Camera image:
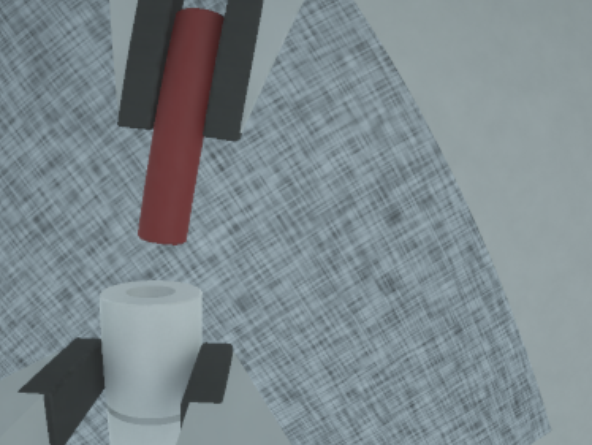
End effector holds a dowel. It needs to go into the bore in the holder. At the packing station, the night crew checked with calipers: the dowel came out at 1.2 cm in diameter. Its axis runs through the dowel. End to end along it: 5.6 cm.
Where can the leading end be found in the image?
(161, 240)
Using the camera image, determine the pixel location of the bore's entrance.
(150, 291)
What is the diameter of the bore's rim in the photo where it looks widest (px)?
50 px
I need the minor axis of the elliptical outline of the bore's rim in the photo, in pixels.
12 px
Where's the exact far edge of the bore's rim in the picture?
(150, 285)
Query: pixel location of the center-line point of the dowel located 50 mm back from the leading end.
(197, 37)
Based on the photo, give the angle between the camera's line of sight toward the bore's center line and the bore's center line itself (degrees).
76°
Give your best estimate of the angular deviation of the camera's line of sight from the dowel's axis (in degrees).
81°
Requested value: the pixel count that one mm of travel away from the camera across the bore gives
1.0
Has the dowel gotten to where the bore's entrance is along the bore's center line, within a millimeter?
No
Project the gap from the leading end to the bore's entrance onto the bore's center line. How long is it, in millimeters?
12 mm
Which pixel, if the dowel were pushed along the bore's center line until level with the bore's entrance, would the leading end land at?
(161, 290)
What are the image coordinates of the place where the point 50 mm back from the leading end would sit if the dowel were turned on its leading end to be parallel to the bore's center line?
(168, 35)
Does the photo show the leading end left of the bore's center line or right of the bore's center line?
Right
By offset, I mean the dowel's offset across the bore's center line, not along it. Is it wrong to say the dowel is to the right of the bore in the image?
No
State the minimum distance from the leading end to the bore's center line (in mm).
3 mm
